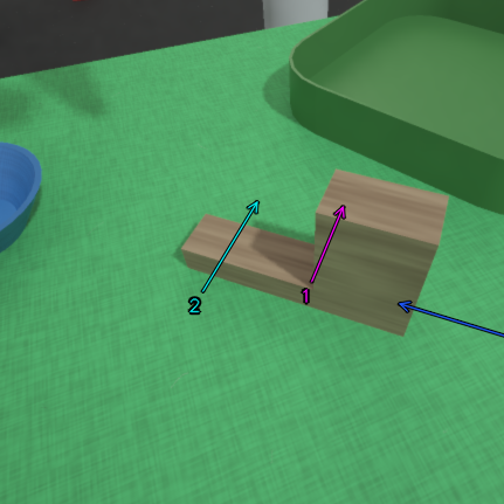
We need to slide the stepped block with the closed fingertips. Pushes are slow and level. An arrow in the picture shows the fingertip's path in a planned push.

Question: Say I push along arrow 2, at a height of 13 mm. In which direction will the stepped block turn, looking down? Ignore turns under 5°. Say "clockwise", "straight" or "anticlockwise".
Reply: clockwise
